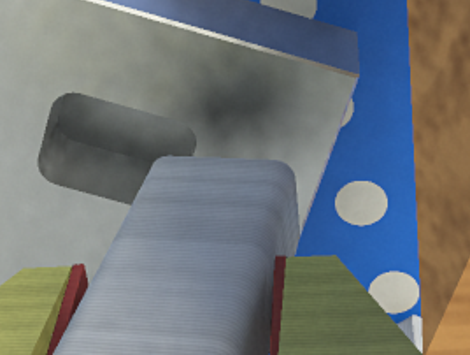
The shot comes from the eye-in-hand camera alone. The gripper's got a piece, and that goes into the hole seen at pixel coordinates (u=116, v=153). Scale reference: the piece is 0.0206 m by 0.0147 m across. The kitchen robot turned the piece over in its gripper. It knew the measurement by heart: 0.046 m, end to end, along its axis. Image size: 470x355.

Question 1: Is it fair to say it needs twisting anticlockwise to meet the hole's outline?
No
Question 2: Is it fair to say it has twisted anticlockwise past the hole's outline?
Yes
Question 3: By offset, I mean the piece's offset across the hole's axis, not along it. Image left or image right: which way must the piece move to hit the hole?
Image left
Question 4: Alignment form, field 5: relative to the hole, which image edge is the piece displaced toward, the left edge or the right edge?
Right edge
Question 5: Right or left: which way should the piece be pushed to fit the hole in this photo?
It should be pushed to the left.
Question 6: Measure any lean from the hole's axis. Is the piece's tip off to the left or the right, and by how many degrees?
The right, 8°
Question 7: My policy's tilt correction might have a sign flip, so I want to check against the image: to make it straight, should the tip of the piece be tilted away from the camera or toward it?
The tip should be tilted away from the camera.
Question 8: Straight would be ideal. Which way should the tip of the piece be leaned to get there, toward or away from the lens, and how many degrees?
Away from the lens, 4°
